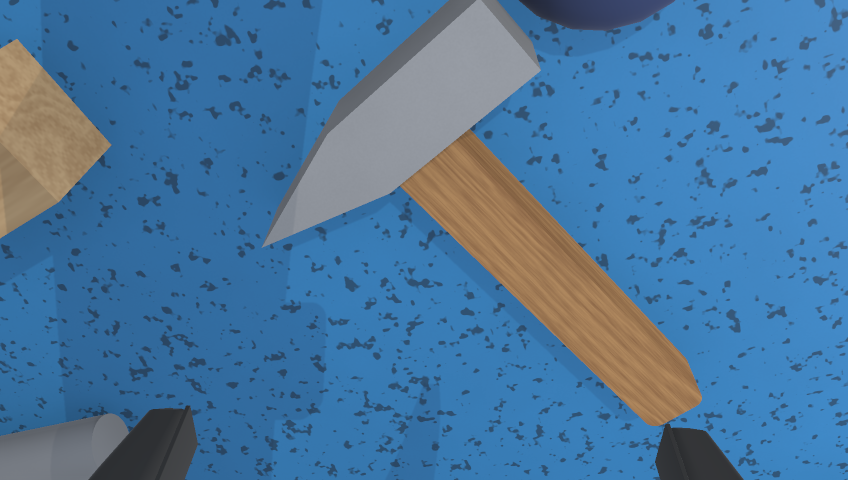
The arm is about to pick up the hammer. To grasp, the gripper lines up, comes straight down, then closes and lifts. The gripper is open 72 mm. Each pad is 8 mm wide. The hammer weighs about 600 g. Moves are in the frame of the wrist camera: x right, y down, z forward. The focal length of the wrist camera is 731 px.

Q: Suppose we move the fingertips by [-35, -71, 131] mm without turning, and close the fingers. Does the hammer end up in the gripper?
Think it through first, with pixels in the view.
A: Open fingertips: [213, 114] and [429, 121]
Their height above the table: 13 mm
Way in: a finger hits the hammer at [428, 128].
Answer: No.
